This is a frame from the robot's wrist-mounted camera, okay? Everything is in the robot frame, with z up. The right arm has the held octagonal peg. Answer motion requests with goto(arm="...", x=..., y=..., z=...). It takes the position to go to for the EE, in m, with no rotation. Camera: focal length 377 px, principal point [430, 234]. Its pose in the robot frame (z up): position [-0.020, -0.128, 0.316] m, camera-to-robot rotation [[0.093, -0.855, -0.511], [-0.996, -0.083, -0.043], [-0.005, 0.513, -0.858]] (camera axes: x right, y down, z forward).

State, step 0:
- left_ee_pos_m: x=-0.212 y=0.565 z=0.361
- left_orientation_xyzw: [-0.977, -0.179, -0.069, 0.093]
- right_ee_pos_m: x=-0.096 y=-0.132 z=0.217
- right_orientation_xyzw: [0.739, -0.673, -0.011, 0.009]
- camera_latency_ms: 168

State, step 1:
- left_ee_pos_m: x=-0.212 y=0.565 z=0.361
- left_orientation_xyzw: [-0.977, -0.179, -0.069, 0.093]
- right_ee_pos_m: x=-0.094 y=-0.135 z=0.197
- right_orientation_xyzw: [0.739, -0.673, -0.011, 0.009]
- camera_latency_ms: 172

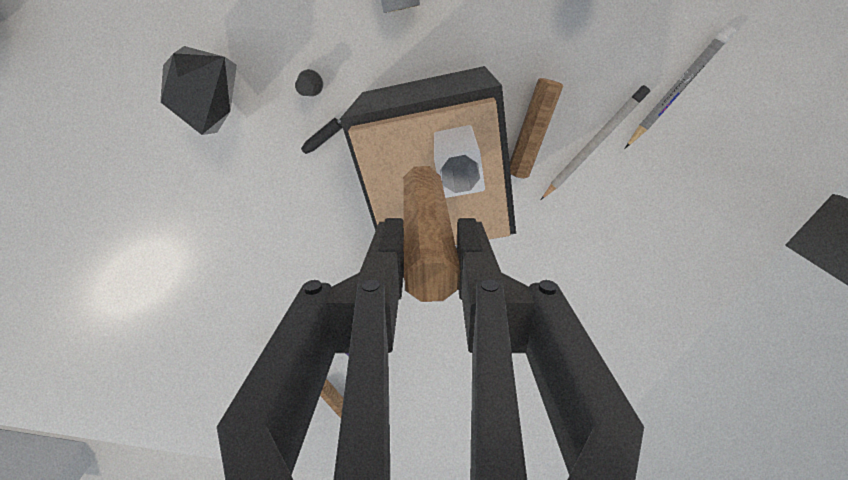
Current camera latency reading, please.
172 ms
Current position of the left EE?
x=-0.212 y=0.565 z=0.361
